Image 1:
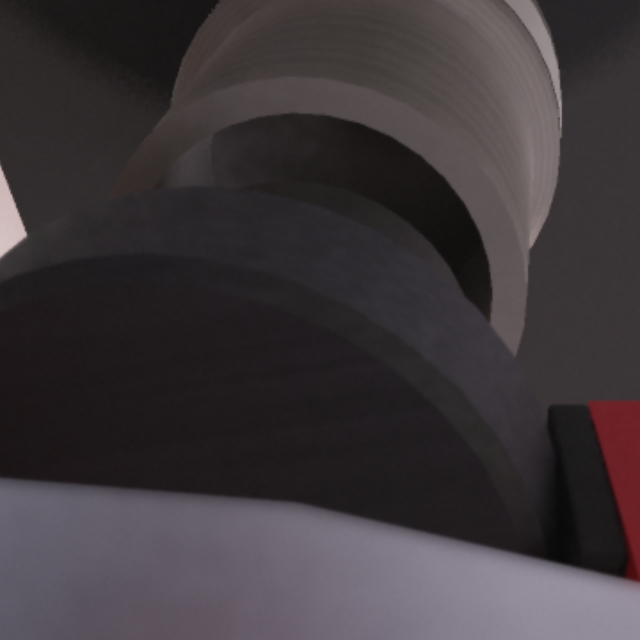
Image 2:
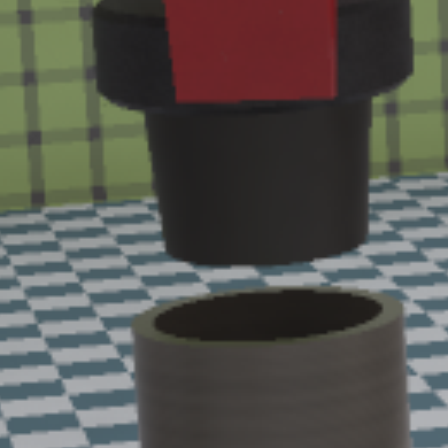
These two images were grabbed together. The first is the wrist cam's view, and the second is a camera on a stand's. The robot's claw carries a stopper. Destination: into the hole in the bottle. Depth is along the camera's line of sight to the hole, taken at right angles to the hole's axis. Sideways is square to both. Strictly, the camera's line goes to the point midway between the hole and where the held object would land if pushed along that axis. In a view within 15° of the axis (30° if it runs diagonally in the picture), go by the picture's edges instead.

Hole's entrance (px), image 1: (309, 294)
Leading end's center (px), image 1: (304, 347)
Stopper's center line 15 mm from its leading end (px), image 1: (254, 457)
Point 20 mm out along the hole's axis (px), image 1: (260, 426)
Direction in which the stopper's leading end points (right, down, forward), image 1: [0.13, -0.52, 0.84]
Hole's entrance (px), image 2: (267, 314)
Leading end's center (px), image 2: (266, 242)
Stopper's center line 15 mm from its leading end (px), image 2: (258, 115)
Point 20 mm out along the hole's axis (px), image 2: (257, 145)
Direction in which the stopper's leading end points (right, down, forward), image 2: [0.05, 0.98, 0.19]
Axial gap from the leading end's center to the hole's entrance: 0.0084 m
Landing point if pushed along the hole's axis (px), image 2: (270, 313)
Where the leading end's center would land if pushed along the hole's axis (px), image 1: (322, 297)
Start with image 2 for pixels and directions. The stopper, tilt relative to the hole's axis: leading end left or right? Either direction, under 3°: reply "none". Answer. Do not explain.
none
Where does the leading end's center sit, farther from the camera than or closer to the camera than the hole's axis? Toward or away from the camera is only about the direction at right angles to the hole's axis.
Farther
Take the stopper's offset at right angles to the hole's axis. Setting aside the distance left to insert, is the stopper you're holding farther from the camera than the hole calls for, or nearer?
Farther
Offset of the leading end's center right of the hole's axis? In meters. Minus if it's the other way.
0.0003
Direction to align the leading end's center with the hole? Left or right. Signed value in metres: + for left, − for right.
0.0003
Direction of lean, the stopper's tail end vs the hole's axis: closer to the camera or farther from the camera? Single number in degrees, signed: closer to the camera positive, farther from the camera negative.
2.4
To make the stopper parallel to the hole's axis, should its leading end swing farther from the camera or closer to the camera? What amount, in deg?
Closer, 2.4°
